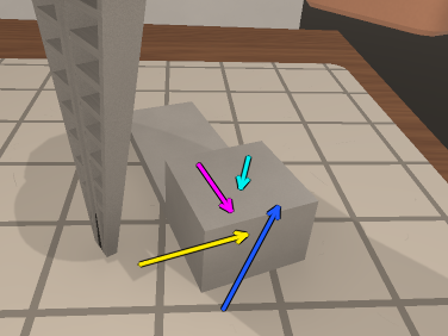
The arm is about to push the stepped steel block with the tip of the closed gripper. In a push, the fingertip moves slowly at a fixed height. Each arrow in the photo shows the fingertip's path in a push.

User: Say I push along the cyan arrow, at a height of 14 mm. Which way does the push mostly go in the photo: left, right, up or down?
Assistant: down

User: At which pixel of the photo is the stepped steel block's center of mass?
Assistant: (212, 184)

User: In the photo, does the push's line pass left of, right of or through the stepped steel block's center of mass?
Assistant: Right of it

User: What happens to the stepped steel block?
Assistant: It slides, and turns clockwise by about 15° (seen from above).
